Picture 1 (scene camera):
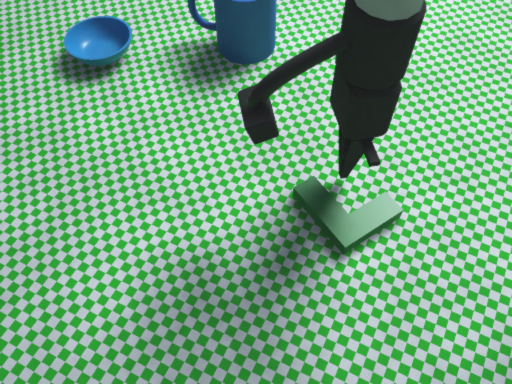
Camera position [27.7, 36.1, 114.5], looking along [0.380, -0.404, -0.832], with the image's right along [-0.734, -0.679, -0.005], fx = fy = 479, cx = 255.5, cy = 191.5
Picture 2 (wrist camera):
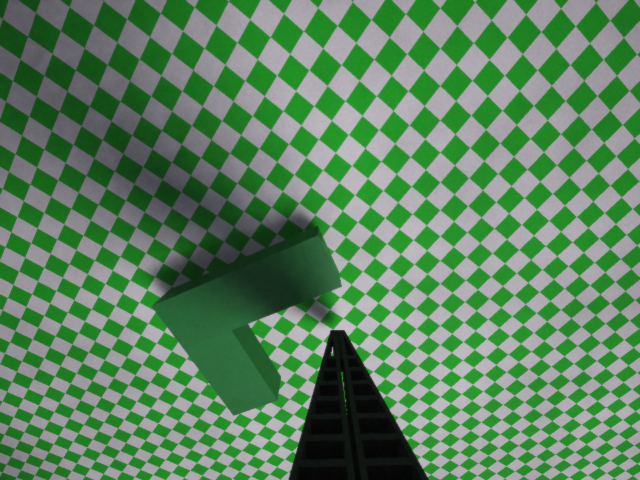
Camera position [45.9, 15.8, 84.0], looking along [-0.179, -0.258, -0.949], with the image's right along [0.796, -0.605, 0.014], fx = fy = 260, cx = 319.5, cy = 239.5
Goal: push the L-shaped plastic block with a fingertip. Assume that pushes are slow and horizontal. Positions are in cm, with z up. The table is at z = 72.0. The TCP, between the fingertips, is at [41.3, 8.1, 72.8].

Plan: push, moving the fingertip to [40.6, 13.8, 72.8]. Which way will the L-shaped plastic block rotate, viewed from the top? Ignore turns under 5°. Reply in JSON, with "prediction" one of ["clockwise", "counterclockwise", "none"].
{"prediction": "counterclockwise"}

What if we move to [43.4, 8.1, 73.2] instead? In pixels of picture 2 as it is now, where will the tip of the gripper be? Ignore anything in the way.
[371, 319]
